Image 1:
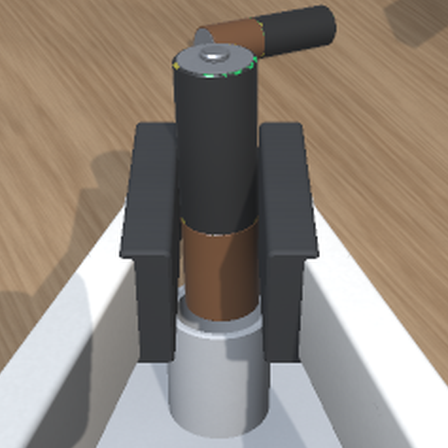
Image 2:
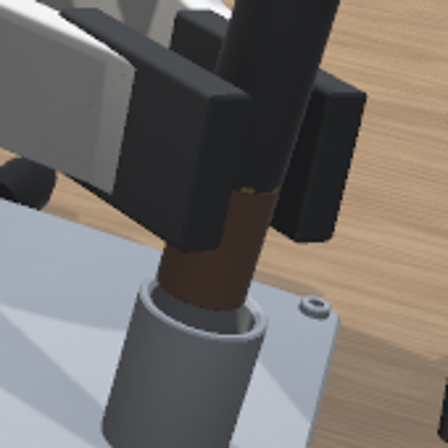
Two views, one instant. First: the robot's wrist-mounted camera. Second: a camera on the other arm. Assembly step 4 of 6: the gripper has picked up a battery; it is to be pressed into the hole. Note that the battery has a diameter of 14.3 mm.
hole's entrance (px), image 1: (219, 305)
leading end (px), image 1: (222, 300)
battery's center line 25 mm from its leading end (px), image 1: (219, 187)
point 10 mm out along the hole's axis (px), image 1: (219, 261)
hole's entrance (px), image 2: (204, 304)
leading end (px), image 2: (200, 290)
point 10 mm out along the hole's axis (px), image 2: (221, 246)
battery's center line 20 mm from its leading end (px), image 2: (236, 168)
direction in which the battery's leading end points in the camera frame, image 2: [-0.27, 0.79, 0.55]
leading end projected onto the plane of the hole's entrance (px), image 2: (196, 301)
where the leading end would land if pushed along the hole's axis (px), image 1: (222, 308)
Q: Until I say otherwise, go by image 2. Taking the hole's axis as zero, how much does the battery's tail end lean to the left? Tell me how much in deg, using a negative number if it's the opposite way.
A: 0
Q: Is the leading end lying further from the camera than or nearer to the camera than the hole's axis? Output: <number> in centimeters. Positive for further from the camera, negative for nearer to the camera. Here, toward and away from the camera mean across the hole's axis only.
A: 0.03
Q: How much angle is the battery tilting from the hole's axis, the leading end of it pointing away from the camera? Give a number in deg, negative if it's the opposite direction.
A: -2
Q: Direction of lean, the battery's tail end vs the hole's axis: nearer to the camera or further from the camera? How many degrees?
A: further, 2°
